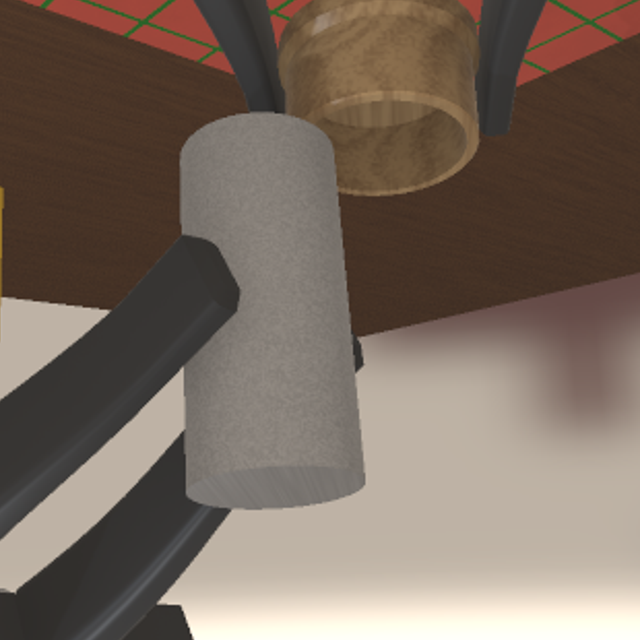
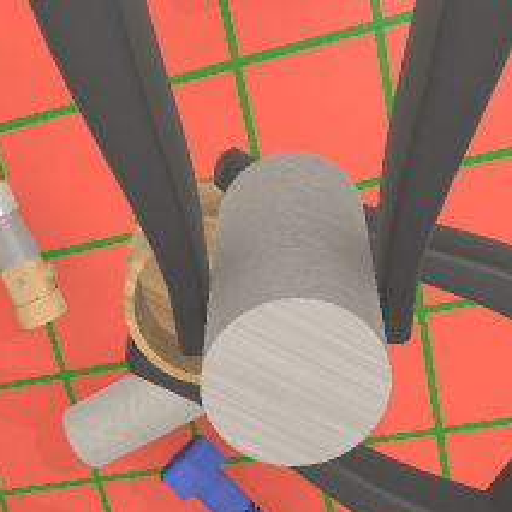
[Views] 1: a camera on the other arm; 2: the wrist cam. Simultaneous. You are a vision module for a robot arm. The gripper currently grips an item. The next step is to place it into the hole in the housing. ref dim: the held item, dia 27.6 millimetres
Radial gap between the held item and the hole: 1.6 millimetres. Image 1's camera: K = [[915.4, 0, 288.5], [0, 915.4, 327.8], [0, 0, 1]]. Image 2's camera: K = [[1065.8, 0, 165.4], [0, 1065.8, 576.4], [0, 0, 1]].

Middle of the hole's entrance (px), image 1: (382, 149)
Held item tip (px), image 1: (257, 159)
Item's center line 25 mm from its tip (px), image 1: (264, 284)
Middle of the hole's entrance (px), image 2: (209, 305)
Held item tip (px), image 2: (290, 226)
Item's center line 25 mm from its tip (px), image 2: (291, 283)
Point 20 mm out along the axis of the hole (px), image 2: (204, 346)
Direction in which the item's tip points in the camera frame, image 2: [0.08, -0.64, 0.76]
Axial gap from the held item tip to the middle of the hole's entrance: 3.7 mm
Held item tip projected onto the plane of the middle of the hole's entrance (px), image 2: (290, 220)
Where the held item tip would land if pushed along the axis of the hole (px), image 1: (257, 142)
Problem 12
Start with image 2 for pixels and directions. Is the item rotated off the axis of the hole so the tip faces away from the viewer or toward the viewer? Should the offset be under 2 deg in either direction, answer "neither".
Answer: Toward
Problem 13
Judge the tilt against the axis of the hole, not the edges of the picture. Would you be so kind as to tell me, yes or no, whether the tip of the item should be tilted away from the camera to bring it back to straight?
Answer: Yes
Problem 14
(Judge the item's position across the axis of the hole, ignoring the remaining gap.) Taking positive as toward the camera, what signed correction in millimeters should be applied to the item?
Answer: -17.7 mm
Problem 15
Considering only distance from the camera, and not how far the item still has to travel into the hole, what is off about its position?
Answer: It is too close to the camera
